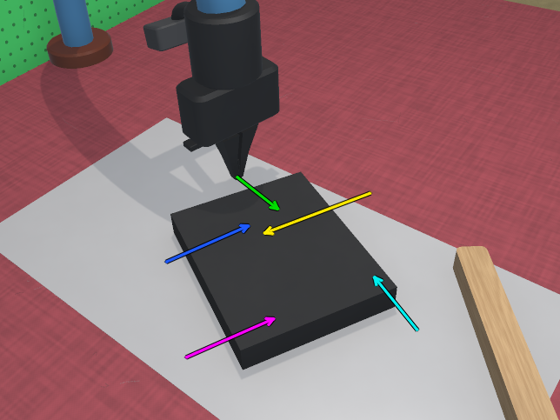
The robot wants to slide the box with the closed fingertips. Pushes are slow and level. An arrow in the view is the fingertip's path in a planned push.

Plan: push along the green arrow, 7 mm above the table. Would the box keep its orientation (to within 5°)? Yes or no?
No
